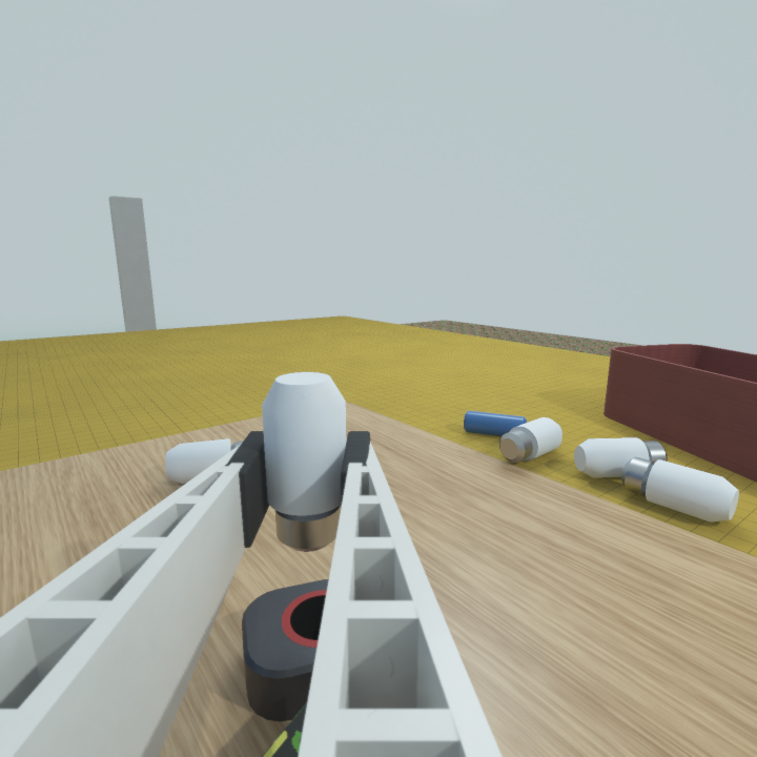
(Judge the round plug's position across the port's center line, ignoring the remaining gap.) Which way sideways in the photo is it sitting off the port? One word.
left
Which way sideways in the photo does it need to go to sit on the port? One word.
right
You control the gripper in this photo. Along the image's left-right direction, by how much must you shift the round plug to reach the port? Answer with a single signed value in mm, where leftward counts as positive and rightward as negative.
-2.8 mm
